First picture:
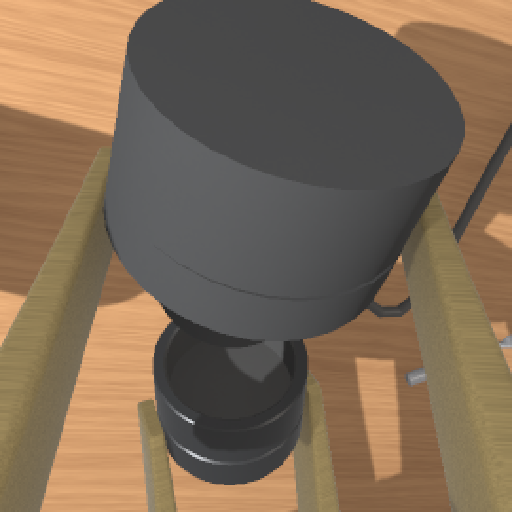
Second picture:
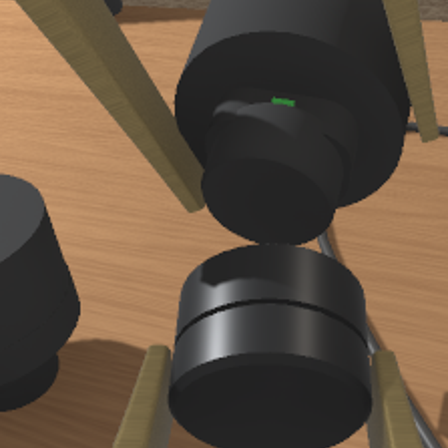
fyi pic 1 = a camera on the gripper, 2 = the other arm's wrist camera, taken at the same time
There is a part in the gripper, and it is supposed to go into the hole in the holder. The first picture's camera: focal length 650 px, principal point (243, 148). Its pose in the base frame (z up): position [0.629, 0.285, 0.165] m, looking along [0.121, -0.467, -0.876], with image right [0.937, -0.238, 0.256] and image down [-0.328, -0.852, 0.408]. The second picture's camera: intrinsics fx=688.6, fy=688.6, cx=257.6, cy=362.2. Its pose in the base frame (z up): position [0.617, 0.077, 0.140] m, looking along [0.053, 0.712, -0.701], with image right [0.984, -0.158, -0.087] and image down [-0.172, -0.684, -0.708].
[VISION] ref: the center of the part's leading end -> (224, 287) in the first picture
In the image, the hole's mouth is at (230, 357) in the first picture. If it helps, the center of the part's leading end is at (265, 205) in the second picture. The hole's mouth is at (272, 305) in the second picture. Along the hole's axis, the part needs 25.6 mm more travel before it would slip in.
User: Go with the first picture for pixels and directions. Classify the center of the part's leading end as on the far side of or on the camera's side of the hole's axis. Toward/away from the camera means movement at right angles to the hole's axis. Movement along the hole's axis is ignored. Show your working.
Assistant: The first picture: leading end at (224, 287), hole at (230, 357)
The second picture: leading end at (265, 205), hole at (272, 305)
Let g be the gap along the axis, d the offset away from the first picture's camera, and s the offset to the right in the first picture
s ≈ -1.4 mm
In the first picture it looks 13.3 mm out along the axis: 0.58 g + 0.82 d + 0.01 s = 13.3
In the second picture it looks 20.9 mm out along the axis: 0.79 g - 0.58 d + 0.2 s = 20.9
Solving: g = 25.5 mm, d = -1.8 mm
Answer: Camera's side
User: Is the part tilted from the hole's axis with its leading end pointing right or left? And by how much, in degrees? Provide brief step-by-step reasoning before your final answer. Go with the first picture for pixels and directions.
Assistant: Leading end at (224, 287)
50 mm back along its center line: (296, 84)
If it were straight, that would be at (223, 69)
The difference has a component of 72.5 px right
At about 6.52 px/mm, that's 72.5 / 6.52 = 11.1 mm
Its tail end leans asin(11.1 / 50) = 13° that way, so its leading end points left
Answer: Left, 13 degrees
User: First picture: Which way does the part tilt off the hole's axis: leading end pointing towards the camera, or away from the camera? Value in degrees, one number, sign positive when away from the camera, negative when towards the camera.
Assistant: 2
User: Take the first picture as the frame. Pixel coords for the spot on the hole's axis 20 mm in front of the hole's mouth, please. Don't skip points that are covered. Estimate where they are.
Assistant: (231, 299)
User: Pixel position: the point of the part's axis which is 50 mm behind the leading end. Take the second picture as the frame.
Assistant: (311, 46)
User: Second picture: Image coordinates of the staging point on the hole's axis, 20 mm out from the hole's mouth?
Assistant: (274, 229)
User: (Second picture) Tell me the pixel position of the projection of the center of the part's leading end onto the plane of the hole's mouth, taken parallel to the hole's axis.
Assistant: (262, 301)
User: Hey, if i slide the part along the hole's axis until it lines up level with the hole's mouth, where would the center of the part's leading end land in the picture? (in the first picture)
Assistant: (224, 364)
